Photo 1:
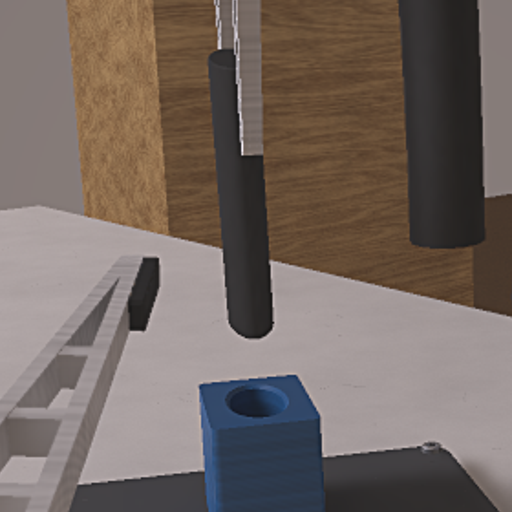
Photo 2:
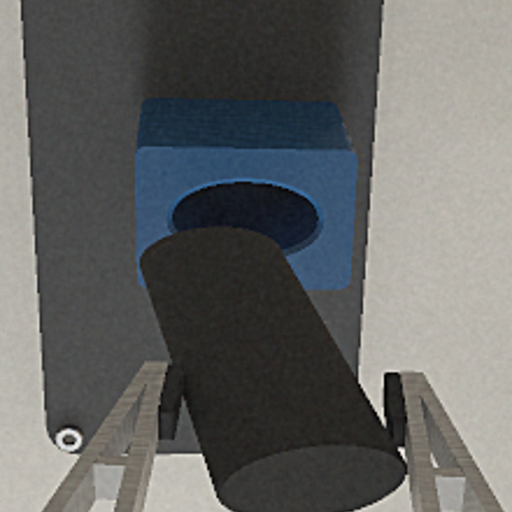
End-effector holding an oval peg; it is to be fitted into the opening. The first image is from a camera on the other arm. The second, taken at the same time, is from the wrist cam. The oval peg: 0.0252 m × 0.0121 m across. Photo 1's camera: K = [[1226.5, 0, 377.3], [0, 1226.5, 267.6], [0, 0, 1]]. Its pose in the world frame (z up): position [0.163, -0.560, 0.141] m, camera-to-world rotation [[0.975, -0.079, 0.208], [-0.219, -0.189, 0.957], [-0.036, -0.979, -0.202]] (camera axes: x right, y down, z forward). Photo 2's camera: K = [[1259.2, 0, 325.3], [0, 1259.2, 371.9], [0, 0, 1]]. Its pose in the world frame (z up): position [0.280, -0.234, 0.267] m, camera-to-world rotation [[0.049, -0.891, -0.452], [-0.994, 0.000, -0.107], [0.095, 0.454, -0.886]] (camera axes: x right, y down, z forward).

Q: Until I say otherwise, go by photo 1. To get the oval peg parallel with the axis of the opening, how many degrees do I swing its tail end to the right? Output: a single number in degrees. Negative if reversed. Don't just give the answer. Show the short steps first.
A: Tip at (250, 321)
50 mm back along its center line: (238, 142)
If it were straight, that would be at (240, 136)
The difference has a component of 2.3 px to the left
At about 3.89 px/mm, that's 2.3 / 3.89 = 0.6 mm
Its tail end leans asin(0.6 / 50) = 1° that way, so its tip points to the right
Answer: +1
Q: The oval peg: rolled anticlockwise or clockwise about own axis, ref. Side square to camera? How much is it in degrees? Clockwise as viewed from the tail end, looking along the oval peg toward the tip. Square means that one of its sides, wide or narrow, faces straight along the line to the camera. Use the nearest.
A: 6° anticlockwise
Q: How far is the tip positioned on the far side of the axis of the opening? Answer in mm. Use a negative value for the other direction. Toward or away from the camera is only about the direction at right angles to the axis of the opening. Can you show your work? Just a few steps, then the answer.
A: Photo 1: tip at (250, 321), opening at (256, 400)
Photo 2: tip at (211, 258), opening at (245, 220)
Let g be the gap along the axis, d the offset away from photo 1's camera, and s the offset to the right in photo 1
s ≈ -0.4 mm
In photo 1 it looks 21.3 mm out along the axis: 0.95 g + 0.3 d = 21.3
In photo 2 it looks -6.8 mm across the axis (right is positive): -0.97 d + 0.23 s = -6.8
Solving: g = 20.2 mm, d = 6.9 mm
Answer: +6.9
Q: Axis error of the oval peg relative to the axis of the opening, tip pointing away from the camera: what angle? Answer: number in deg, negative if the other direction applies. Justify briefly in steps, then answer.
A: If it were straight, the oval peg would be seen about 76° from end-on
It's seen about 66° from end-on
Its tail end leans 76 - 66 = 10° nearer to the camera, so its tip points further from the camera
Answer: +10
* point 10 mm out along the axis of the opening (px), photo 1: (254, 364)
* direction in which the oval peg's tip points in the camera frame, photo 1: [0.03, 0.93, 0.37]
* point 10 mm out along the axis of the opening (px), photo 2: (248, 239)
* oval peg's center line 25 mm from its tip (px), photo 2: (240, 321)
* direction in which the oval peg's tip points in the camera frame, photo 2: [-0.26, -0.47, 0.84]
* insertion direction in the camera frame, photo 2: [-0.10, -0.45, 0.89]
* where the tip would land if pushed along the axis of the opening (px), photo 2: (209, 218)
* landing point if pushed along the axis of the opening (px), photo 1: (255, 392)
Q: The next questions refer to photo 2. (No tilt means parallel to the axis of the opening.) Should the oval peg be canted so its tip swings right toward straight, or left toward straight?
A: Right
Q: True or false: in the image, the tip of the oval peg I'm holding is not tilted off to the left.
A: False
